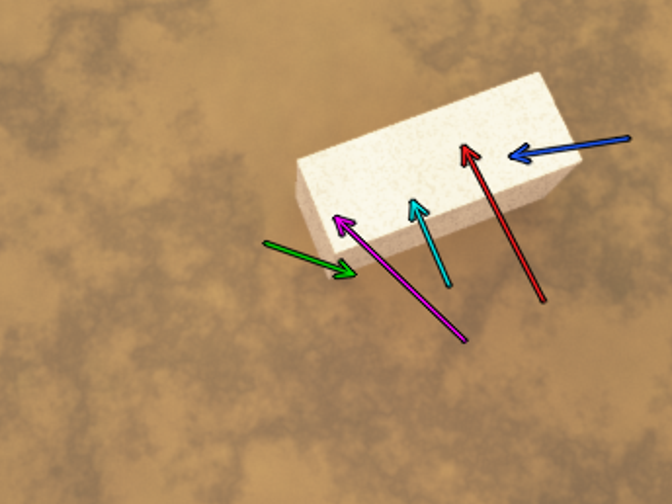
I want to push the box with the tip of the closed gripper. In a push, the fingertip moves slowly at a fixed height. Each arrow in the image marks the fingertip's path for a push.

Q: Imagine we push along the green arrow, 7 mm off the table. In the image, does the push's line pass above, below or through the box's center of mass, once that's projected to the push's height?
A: Below it

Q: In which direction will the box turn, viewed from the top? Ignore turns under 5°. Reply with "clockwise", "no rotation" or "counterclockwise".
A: counterclockwise
